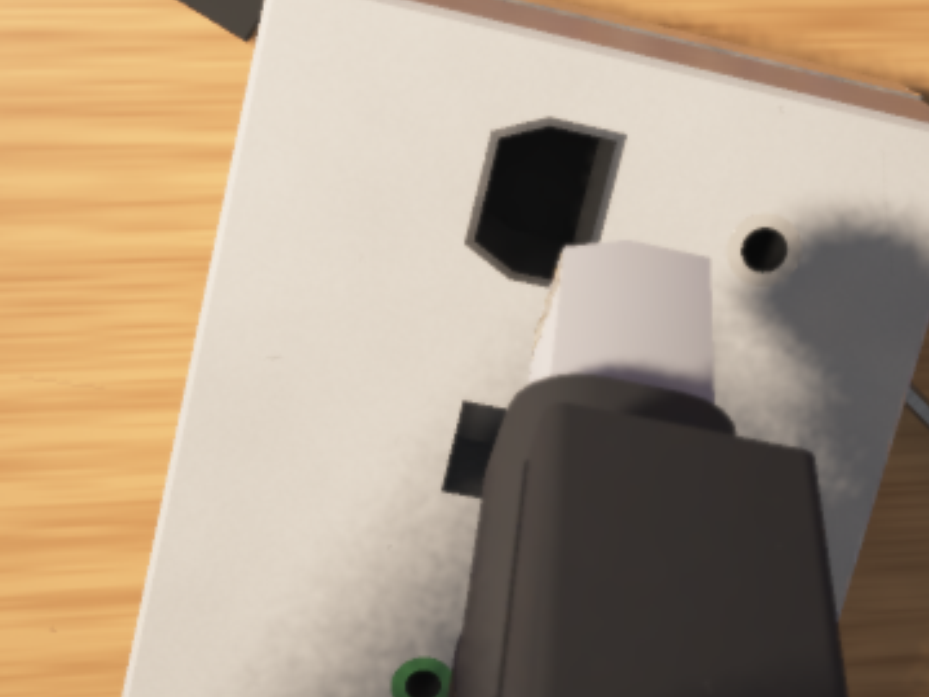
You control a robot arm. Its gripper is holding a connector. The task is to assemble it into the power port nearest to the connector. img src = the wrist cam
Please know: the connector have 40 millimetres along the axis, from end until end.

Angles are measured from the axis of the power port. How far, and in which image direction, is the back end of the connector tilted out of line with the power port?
11° to the left
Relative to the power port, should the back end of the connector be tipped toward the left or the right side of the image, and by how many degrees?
Toward the right side, 11 degrees
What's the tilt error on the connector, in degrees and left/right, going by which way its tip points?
11° right
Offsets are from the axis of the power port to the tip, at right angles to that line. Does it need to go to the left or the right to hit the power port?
left
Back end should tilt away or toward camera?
toward
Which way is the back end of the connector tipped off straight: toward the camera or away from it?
The back end is tipped away from the camera.
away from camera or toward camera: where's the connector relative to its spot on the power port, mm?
away from camera, 2.7 mm
